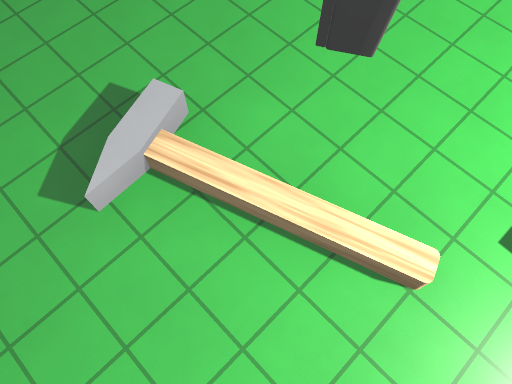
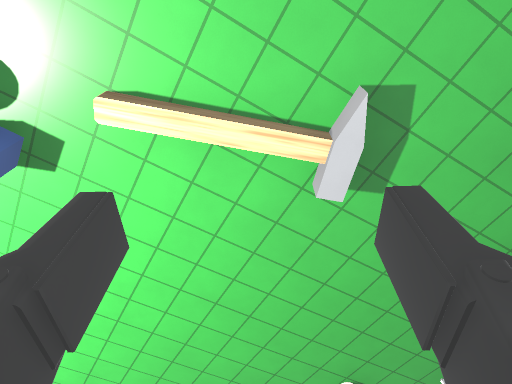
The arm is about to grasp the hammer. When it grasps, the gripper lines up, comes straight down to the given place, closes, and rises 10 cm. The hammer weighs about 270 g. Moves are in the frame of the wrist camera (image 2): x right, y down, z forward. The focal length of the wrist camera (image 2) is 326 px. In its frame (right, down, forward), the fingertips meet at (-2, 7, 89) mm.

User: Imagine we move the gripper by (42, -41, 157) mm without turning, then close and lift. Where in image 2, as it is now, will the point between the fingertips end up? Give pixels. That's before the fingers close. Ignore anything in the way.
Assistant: (308, 147)

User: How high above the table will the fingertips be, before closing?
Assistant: 10 mm

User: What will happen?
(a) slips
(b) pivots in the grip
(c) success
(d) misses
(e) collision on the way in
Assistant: e
